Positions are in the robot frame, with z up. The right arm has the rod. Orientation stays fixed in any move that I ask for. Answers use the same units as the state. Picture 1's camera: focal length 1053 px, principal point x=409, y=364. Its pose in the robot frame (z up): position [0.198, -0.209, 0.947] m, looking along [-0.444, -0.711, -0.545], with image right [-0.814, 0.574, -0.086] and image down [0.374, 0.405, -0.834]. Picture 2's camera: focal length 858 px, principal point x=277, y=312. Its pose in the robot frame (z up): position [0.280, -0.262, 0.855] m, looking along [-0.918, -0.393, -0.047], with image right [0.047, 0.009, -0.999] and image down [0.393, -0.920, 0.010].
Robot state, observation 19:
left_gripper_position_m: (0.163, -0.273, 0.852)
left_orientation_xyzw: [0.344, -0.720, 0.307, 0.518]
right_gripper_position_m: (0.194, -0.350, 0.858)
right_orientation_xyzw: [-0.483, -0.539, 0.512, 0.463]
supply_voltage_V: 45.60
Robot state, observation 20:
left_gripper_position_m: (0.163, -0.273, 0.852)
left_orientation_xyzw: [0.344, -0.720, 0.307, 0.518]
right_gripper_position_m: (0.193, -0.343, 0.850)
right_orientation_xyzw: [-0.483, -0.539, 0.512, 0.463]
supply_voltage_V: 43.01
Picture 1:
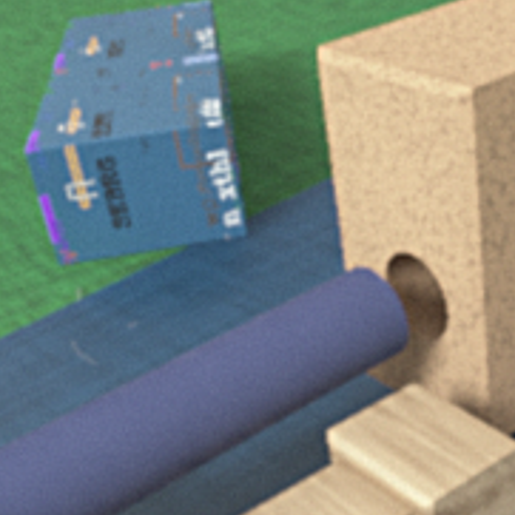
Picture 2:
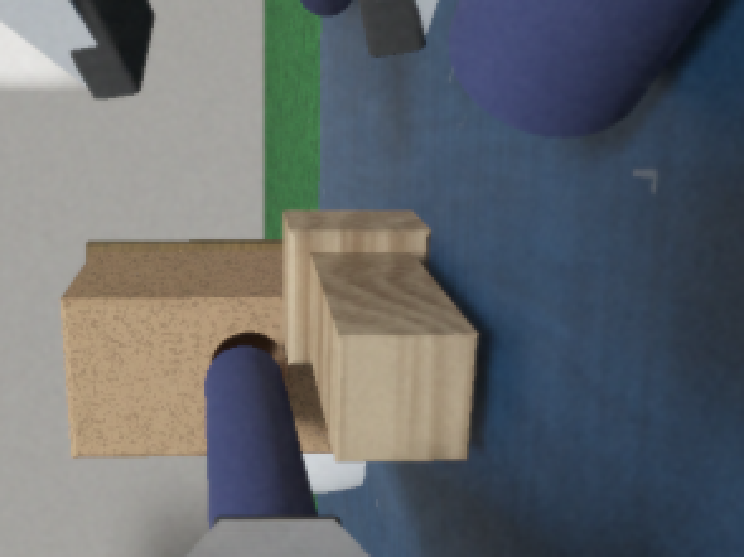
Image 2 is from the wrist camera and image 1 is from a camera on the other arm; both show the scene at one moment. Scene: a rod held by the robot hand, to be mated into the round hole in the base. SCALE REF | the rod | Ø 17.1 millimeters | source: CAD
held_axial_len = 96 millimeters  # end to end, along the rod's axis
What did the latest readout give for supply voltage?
43.01 V
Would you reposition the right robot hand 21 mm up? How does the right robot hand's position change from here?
(0.000, 0.000, 0.021)
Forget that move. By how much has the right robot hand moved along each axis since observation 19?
(-0.001, 0.007, -0.008)
